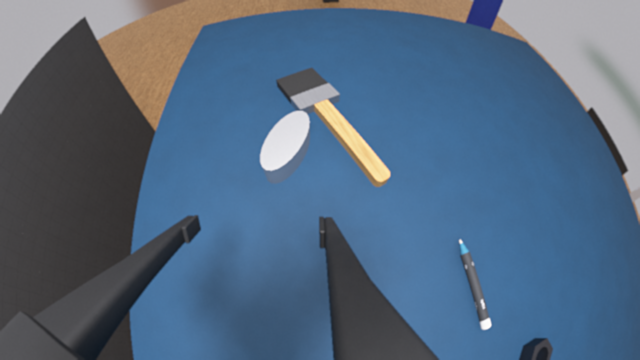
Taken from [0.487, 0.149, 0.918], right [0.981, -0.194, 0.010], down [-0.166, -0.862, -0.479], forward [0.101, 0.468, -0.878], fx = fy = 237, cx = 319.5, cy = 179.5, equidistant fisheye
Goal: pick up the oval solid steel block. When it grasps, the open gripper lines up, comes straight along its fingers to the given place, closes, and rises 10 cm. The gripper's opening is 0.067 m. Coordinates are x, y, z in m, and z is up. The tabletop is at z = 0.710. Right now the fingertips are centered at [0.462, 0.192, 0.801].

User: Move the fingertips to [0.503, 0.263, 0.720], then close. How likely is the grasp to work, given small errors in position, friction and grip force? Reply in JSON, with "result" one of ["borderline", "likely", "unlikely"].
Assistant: {"result": "unlikely"}

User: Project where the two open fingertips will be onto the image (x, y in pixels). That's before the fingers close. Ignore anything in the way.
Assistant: [277, 174] and [345, 173]

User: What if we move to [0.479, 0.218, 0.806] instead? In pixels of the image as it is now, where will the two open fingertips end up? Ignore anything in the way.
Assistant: [224, 172] and [341, 170]

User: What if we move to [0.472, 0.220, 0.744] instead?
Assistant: [242, 210] and [325, 210]

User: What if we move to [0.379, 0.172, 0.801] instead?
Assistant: [101, 262] and [176, 279]

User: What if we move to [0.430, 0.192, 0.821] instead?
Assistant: [137, 216] and [249, 222]

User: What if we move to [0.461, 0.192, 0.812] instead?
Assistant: [190, 215] and [318, 216]

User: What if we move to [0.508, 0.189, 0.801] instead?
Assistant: [279, 214] and [402, 211]

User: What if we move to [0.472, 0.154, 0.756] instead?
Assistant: [245, 292] and [345, 293]

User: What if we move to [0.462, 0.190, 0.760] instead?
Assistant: [225, 243] and [319, 245]
